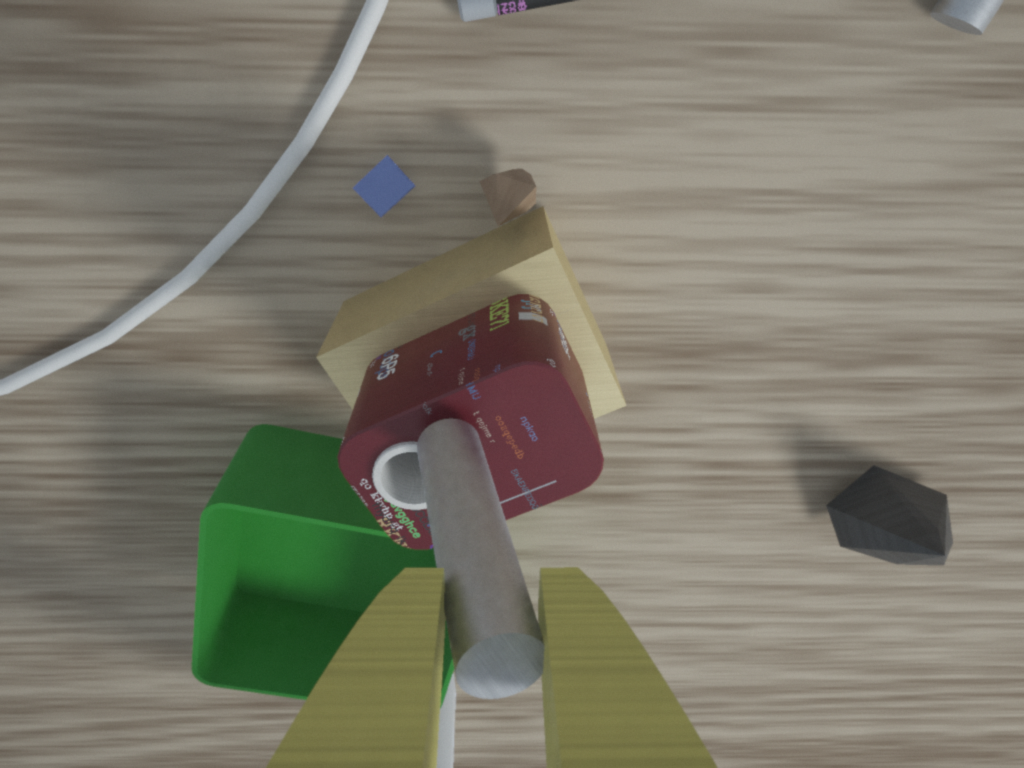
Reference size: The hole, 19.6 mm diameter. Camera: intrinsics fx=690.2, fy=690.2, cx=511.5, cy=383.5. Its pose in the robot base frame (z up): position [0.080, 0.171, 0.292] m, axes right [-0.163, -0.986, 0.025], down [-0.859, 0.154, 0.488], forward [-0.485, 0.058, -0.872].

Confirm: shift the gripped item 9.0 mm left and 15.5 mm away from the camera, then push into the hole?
No. Tilt the gripped item's rear end 11 degrees left, pivoting on its tip. Then make that move, and guide it straight in.

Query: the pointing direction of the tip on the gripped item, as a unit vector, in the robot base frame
[0.03, 0.19, -0.98]

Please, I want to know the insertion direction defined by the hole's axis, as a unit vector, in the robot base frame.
[0.00, 0.00, -1.00]

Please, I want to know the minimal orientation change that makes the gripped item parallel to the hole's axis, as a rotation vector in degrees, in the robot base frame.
[-11, 2, 0]
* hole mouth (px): (413, 478)
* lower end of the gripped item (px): (448, 445)
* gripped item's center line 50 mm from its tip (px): (478, 568)
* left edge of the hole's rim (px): (380, 474)
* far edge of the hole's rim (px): (410, 504)
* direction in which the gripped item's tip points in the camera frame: [-0.21, -0.48, 0.85]
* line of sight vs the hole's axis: 37 degrees
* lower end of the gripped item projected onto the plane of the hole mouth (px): (449, 439)
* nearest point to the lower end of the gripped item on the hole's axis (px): (412, 484)
